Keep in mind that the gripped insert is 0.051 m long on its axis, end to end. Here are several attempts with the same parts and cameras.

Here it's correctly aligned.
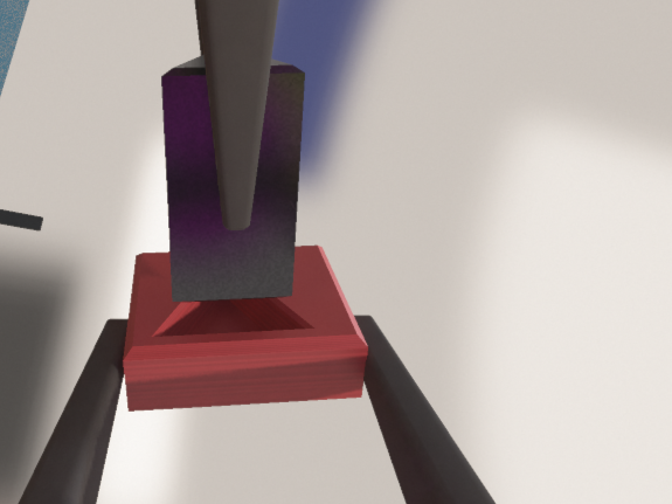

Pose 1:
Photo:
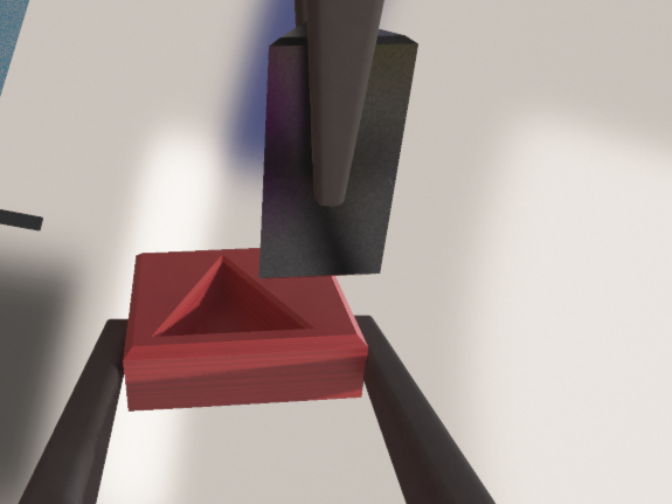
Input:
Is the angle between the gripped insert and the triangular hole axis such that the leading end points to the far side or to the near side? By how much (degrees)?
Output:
far side, 3.1°
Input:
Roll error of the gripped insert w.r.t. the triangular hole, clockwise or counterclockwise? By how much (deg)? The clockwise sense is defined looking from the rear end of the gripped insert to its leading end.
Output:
clockwise, 0.5°
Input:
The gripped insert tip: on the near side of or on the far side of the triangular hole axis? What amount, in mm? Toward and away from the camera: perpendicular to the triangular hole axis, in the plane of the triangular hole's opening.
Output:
far side, 2.3 mm
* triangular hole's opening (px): (229, 302)

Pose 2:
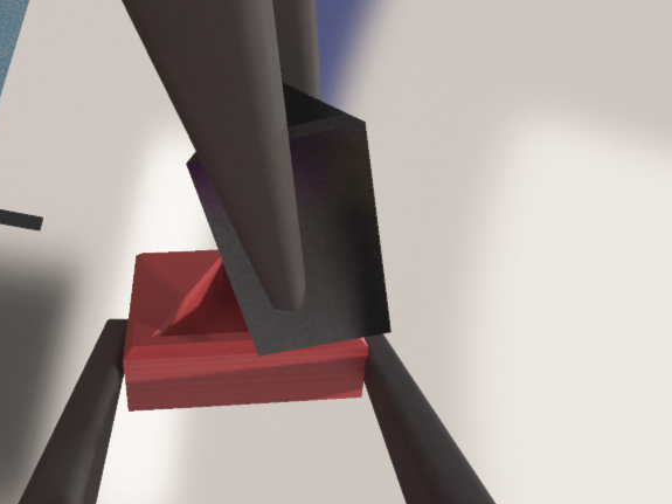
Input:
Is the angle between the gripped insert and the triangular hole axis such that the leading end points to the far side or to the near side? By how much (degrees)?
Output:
far side, 15.0°
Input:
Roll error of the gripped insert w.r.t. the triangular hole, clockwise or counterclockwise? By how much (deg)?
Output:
clockwise, 4.2°
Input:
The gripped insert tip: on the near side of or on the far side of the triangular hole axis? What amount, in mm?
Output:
near side, 10.7 mm
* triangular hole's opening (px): (229, 302)

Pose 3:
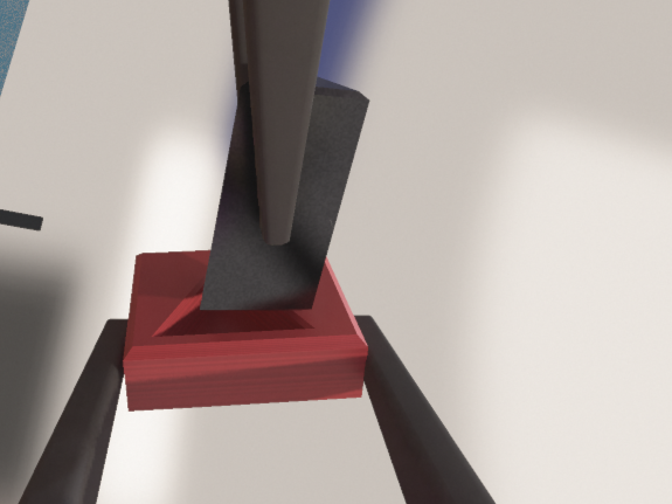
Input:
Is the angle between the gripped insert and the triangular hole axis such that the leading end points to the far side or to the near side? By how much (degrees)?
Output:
near side, 1.6°
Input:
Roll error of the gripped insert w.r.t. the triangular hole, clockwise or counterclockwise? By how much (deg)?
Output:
counterclockwise, 8.3°
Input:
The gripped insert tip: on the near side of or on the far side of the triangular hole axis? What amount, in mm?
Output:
far side, 0.6 mm
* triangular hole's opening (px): (229, 302)

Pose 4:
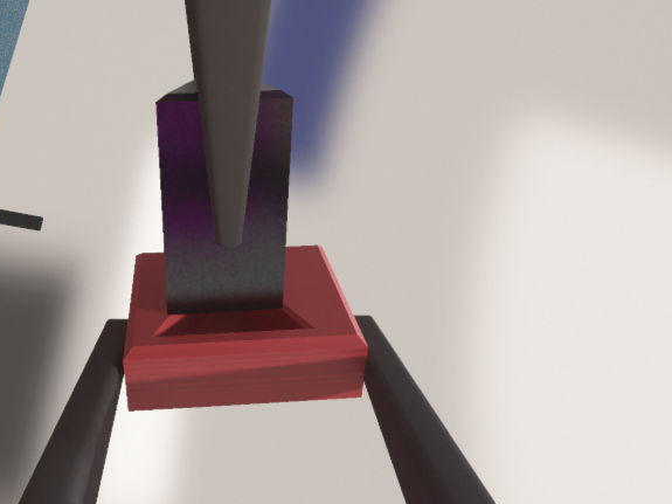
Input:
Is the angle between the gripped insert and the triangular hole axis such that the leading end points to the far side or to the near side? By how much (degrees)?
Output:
far side, 0.1°
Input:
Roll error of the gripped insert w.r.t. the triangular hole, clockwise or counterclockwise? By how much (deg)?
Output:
counterclockwise, 0.7°
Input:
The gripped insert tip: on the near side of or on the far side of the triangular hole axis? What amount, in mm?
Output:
far side, 2.5 mm
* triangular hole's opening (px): (229, 302)

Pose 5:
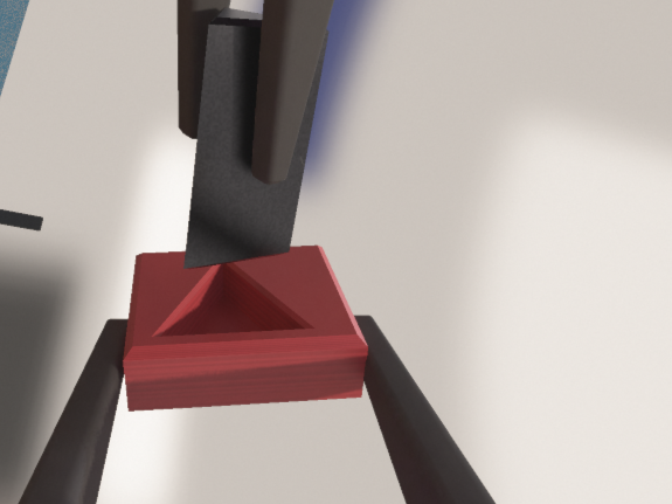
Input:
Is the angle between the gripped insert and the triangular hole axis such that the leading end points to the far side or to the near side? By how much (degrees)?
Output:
near side, 2.9°
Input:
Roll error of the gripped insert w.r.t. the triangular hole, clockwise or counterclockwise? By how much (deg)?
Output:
counterclockwise, 21.7°
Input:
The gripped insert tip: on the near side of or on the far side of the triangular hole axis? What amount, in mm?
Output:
far side, 2.7 mm
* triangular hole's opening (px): (229, 302)

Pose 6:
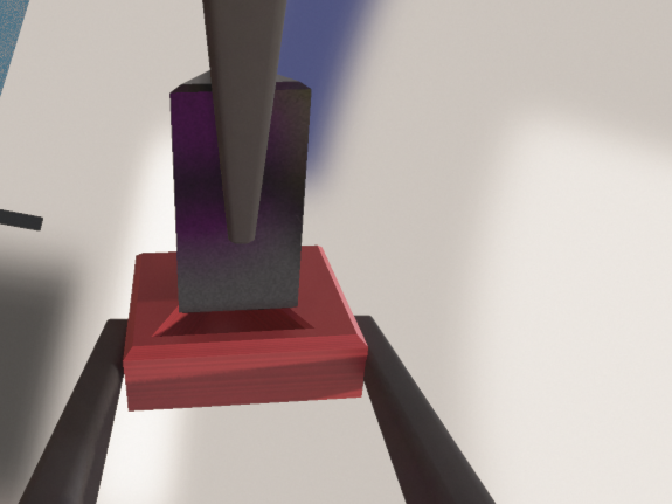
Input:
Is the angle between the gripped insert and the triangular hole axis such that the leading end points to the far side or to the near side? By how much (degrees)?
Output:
far side, 0.1°
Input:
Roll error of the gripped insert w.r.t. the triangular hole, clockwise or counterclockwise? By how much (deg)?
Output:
0.0°
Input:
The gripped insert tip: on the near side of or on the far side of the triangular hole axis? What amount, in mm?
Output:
far side, 0.2 mm
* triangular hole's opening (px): (229, 302)

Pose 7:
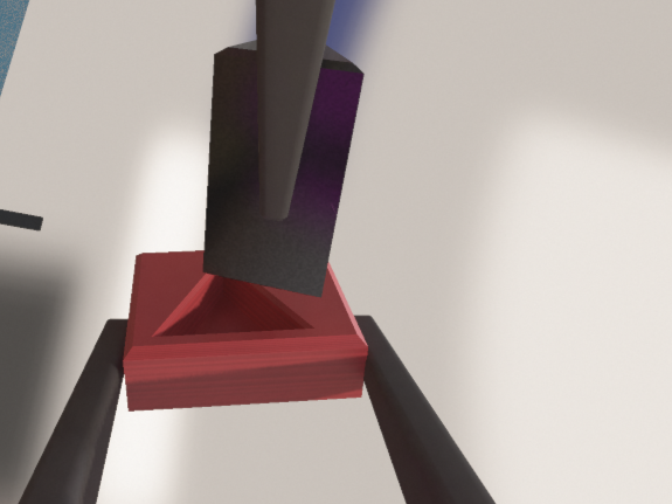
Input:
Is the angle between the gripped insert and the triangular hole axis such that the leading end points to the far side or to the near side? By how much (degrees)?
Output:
far side, 4.8°
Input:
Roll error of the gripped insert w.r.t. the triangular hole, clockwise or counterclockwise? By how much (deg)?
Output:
clockwise, 18.5°
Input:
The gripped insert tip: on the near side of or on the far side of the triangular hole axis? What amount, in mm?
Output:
far side, 1.3 mm
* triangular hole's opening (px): (229, 302)
